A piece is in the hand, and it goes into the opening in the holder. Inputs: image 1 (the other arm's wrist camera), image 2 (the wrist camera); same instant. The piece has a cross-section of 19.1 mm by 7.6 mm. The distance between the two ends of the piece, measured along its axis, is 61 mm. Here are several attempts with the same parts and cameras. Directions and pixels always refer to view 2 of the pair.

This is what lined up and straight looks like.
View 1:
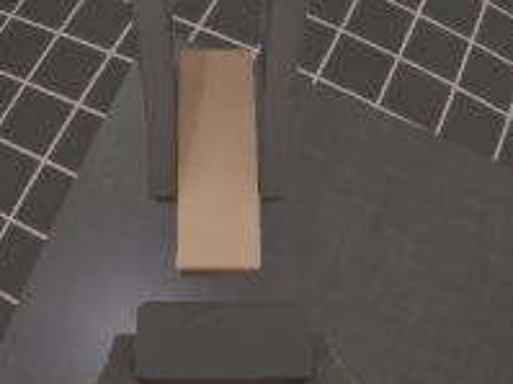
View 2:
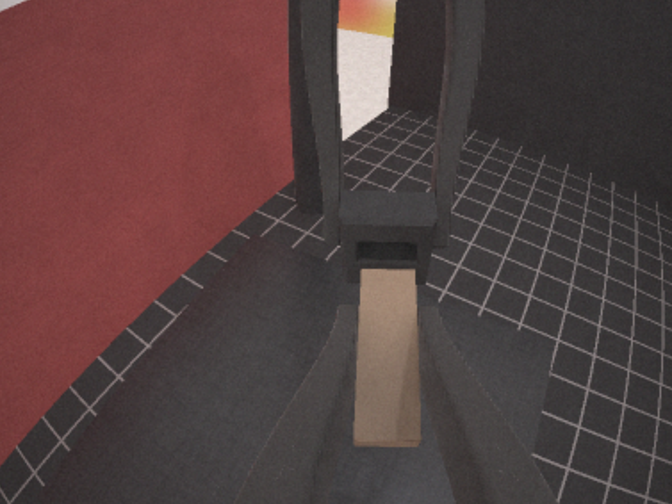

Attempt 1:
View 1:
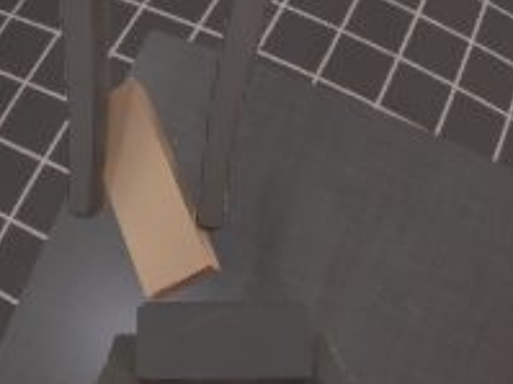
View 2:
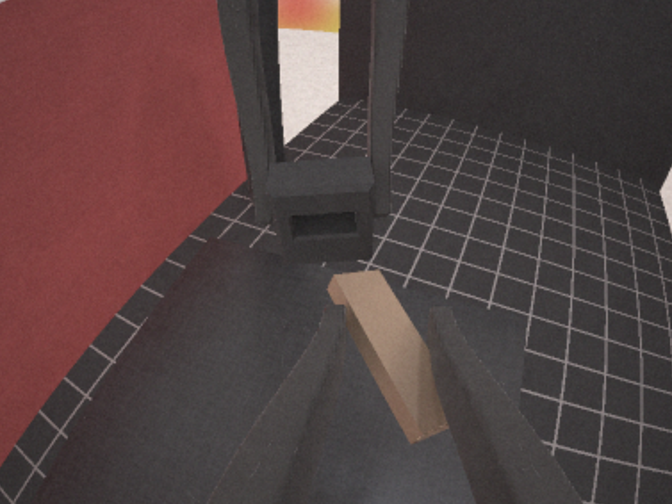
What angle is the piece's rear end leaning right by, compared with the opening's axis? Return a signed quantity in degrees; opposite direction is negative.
21.1
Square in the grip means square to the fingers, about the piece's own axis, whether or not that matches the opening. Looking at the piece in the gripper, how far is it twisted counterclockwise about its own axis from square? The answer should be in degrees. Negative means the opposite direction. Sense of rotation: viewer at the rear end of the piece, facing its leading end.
-24.0
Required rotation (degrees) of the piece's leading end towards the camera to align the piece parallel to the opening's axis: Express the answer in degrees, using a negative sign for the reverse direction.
-1.1
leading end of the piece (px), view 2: [353, 278]
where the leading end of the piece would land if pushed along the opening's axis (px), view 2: [351, 252]

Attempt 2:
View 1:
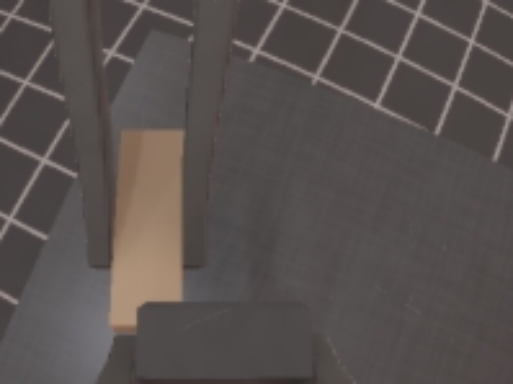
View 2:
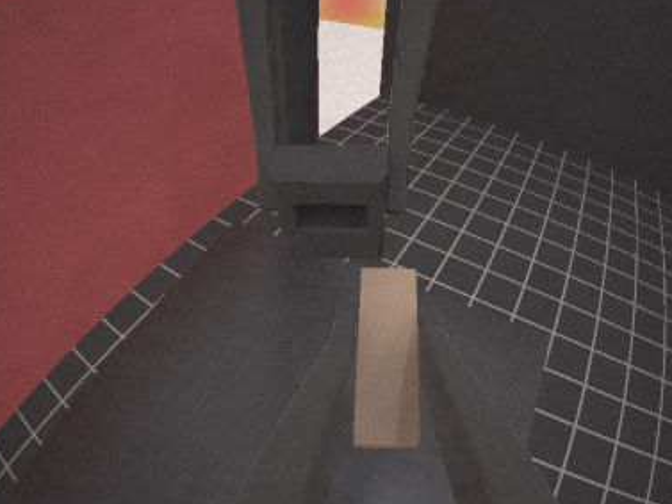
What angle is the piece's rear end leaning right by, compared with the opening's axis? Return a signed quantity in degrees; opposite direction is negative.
0.0
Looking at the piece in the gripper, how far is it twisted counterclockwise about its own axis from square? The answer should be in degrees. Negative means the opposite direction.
0.0
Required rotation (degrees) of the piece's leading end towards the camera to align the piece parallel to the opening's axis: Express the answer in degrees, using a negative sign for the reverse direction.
-3.0
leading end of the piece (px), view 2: [388, 273]
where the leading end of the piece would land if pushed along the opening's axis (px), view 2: [388, 269]

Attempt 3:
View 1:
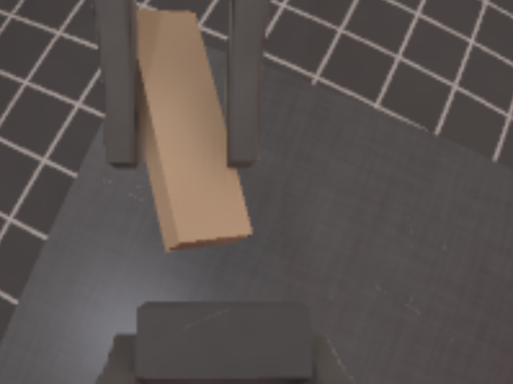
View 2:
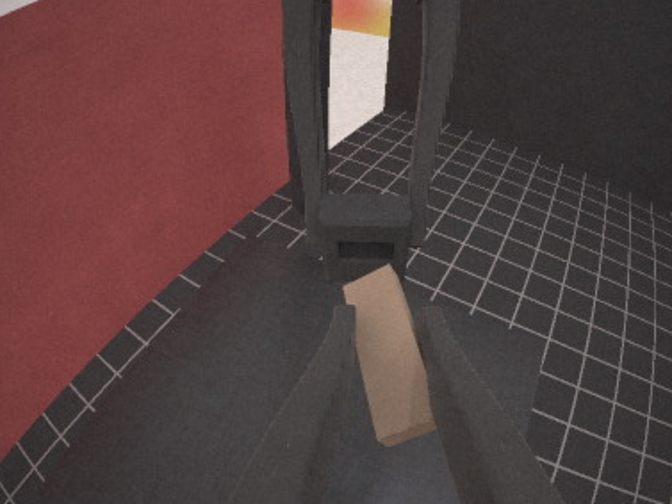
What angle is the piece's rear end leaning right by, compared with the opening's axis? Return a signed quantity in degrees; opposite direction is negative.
12.6
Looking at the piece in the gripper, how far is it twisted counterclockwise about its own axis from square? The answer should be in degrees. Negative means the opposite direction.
26.7
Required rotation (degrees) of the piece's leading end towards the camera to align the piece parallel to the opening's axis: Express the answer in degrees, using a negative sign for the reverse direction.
9.2
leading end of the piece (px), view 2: [370, 280]
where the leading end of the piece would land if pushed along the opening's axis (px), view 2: [371, 246]

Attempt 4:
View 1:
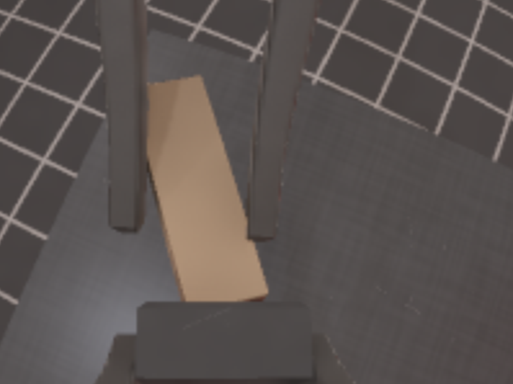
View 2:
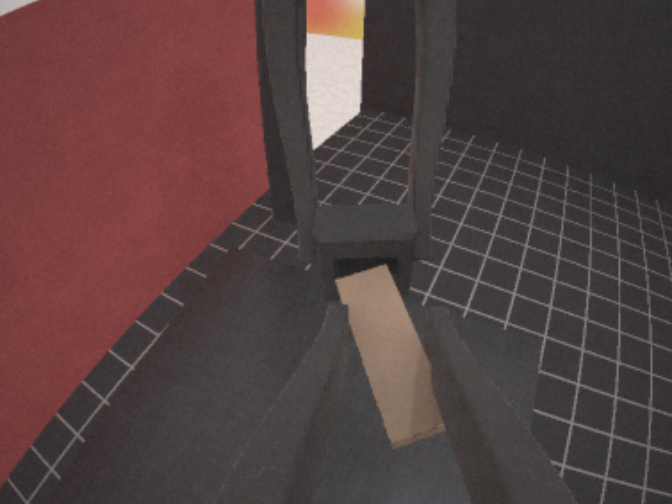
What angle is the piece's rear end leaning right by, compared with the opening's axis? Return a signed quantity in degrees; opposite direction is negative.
14.9
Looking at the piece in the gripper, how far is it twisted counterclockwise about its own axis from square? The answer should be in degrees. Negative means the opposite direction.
6.5
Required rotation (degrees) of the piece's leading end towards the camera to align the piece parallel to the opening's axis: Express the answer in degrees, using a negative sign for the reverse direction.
0.9
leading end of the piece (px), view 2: [361, 277]
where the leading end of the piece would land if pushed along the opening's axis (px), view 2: [361, 272]
